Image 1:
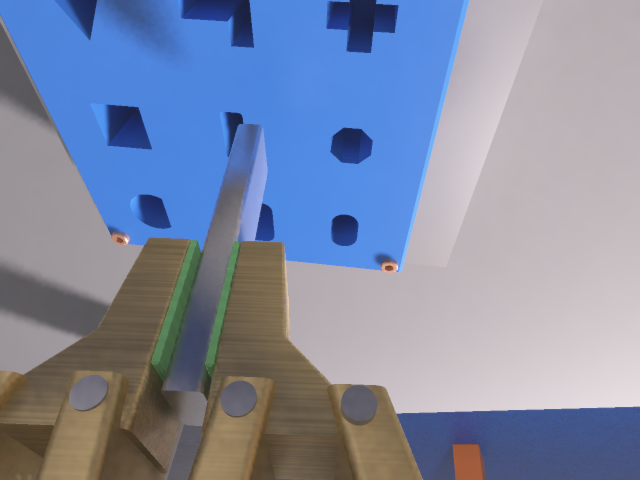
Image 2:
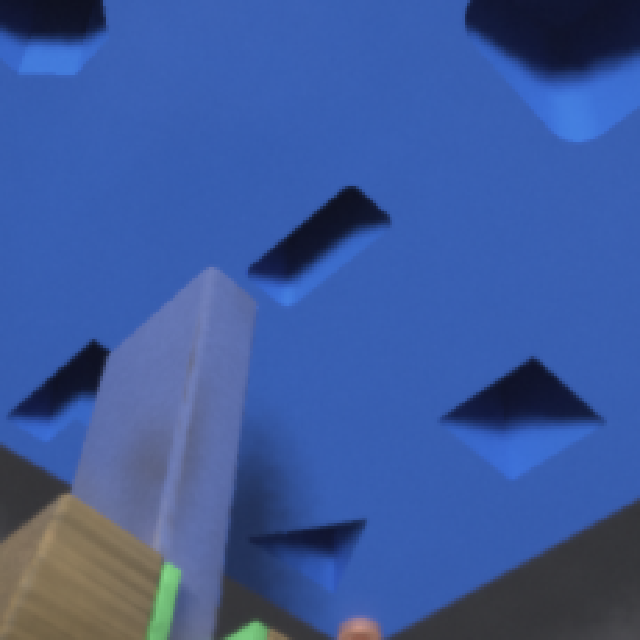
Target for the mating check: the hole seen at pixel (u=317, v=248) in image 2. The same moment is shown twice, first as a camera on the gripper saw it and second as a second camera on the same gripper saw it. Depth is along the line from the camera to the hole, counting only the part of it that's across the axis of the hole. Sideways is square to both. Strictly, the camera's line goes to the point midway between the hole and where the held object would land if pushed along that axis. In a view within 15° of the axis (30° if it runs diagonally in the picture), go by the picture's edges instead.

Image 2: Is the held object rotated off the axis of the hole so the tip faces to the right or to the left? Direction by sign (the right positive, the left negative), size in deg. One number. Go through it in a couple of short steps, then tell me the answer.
Tip at (181, 334)
20 mm back along its center line: (151, 479)
If it were straight, that would be at (160, 494)
The difference has a component of 9.1 px to the left
At about 12.47 px/mm, that's 9.1 / 12.47 = 0.7 mm
Its rear end leans asin(0.7 / 20) = 2° that way, so its tip points to the right
Final answer: 2
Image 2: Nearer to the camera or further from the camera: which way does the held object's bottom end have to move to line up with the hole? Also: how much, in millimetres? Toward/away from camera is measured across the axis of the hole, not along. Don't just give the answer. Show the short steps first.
Image 2: tip at (181, 334), hole at (317, 248)
Image 1: tip at (253, 150), hole at (234, 136)
Let g be the gap along the axis, d the offset away from image 2's camera, and s the offset to the right in image 2
s ≈ -12.6 mm
In image 2 it looks 8.1 mm out along the axis: 0.59 g + 0.8 d + 0.07 s = 8.1
In image 1 it looks 0.9 mm out along the axis: 0.61 g - 0.31 d + 0.72 s = 0.9
Solving: g = 16.0 mm, d = -0.6 mm
Final answer: Further, 0.6 mm
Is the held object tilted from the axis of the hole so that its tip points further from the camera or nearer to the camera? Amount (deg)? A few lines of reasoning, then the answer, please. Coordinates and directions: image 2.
If it were straight, the held object would be seen about 41° from end-on
It's seen about 37° from end-on
Its rear end leans 41 - 37 = 4° nearer to the camera, so its tip points further from the camera
Final answer: Further, 4°
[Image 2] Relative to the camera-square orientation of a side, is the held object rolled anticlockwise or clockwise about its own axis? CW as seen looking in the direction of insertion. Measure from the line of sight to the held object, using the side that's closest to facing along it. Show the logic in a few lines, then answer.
Across its tip, its midline runs from (155, 313) to (206, 354)
Square to the camera, that would run from (147, 326) to (214, 341)
So it's rolled about 31° clockwise
Final answer: Clockwise
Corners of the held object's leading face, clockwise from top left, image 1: (237, 123), (262, 124), (268, 174), (245, 173)
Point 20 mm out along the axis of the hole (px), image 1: (214, 179)
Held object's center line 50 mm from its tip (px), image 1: (212, 324)
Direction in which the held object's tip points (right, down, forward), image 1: [0.04, -0.76, 0.65]
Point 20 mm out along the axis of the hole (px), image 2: (315, 381)
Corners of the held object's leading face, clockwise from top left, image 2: (102, 360), (211, 263), (262, 306), (153, 398)
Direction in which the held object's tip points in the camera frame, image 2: [0.00, -0.72, 0.69]
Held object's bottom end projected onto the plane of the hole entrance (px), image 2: (194, 229)
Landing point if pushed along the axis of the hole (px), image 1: (266, 116)
